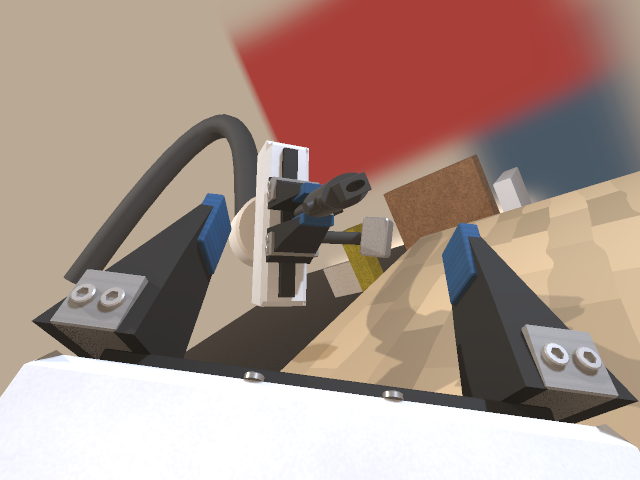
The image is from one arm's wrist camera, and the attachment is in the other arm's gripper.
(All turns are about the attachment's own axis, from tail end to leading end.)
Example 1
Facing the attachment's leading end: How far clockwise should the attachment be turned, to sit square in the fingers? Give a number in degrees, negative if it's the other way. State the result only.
+27
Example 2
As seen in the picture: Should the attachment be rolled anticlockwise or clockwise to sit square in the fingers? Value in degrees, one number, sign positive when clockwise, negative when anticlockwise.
+27
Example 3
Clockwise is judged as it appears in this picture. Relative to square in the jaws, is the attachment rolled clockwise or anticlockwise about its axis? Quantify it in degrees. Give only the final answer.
27° anticlockwise
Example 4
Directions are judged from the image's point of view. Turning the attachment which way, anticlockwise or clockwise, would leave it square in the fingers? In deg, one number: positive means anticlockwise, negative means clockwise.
-27
